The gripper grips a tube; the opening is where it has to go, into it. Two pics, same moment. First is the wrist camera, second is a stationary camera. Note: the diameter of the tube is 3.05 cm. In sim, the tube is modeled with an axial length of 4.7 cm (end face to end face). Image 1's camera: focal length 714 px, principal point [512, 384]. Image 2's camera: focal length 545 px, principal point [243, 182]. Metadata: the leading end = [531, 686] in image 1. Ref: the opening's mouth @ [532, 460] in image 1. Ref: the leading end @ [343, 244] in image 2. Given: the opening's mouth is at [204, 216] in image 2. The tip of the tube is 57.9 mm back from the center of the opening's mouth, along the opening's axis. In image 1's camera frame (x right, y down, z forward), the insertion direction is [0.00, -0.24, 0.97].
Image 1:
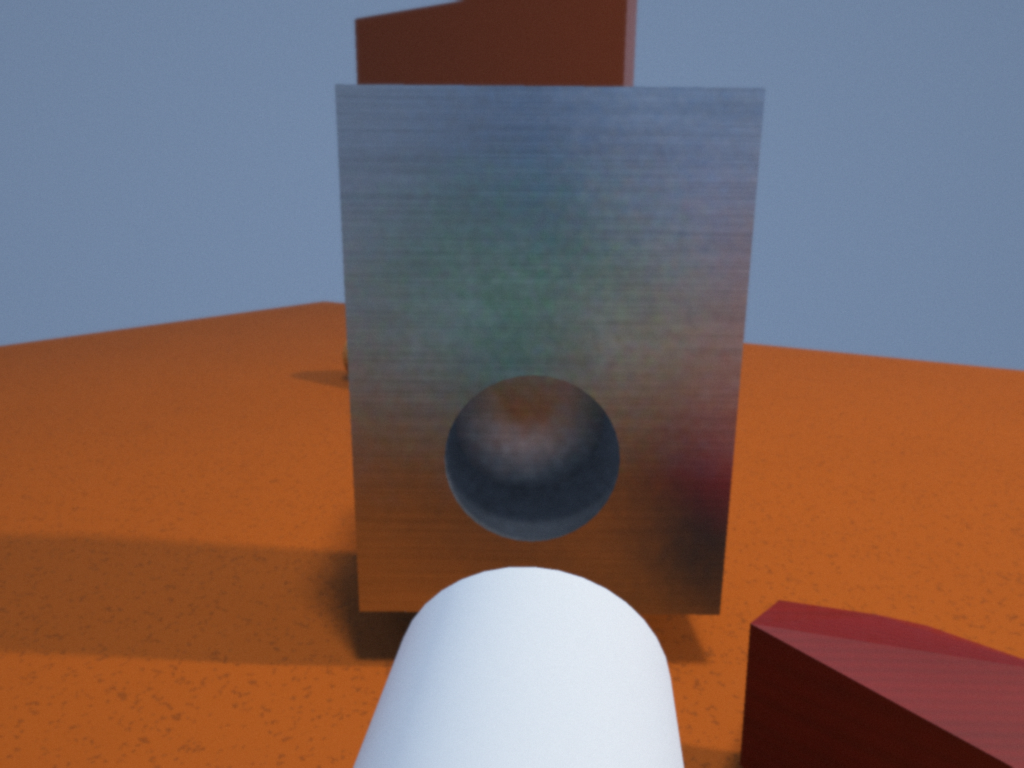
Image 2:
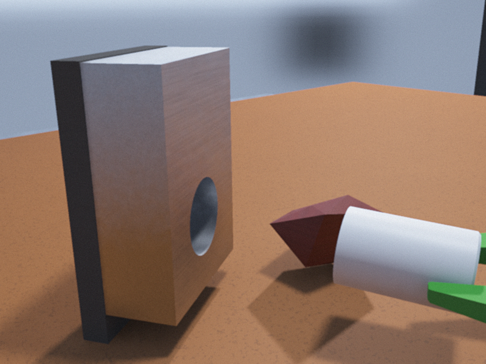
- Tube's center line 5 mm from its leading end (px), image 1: [527, 720]
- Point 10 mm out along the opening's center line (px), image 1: [533, 480]
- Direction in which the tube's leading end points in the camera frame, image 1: [0.11, -0.31, 0.95]
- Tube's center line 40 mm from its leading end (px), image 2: [451, 268]
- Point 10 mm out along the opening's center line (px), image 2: [227, 218]
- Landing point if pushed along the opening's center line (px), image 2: [204, 229]
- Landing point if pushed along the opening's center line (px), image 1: [524, 489]
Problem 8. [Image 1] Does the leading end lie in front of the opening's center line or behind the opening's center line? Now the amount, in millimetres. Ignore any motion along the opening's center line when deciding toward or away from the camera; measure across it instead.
Behind, 6 mm
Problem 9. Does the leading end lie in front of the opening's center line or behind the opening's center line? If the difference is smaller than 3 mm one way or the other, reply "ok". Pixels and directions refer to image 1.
Behind
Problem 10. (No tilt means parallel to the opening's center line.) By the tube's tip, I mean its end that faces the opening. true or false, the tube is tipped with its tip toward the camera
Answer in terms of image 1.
true
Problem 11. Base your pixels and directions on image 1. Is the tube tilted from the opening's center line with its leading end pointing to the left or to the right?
Right
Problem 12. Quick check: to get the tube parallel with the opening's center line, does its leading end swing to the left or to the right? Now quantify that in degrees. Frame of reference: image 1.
Left, 6.0°
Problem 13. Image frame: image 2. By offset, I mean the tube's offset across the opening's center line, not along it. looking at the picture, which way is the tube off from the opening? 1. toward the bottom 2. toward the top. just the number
1
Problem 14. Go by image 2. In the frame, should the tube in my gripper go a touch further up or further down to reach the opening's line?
up
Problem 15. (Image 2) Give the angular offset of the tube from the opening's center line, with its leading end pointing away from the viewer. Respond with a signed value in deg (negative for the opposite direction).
3.5
